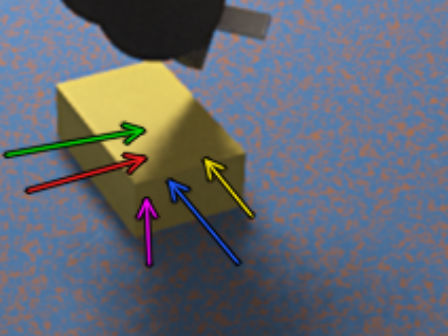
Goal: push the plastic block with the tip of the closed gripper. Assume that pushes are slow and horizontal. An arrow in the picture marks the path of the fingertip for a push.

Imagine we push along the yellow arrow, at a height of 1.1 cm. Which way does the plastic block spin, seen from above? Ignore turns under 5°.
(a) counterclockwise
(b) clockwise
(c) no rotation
a

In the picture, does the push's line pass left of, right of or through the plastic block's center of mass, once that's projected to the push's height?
Right of it

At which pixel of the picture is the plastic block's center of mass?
(147, 143)
